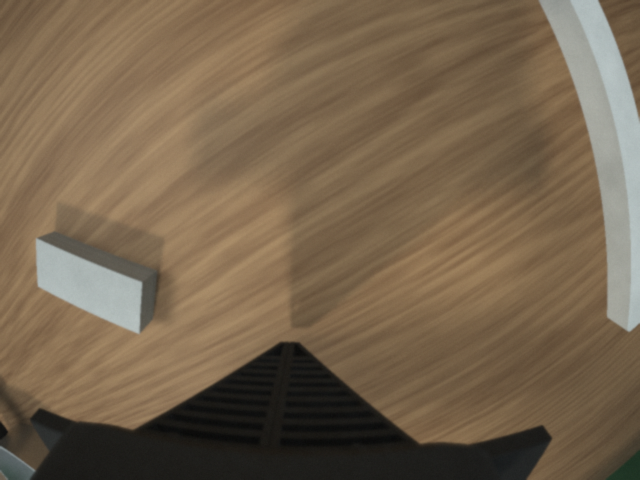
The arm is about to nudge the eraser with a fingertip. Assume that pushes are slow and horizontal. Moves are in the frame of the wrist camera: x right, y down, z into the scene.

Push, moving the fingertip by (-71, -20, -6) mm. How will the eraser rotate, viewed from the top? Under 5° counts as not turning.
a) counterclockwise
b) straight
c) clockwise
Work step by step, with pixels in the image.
The push goes from (290, 348) to (118, 292).
In the image, it goes mostly left.
The center of mass is at (91, 279).
The push's line passes through the center of mass.
Pushing left, through the center of mass, slides it with almost no turn.
Answer: b
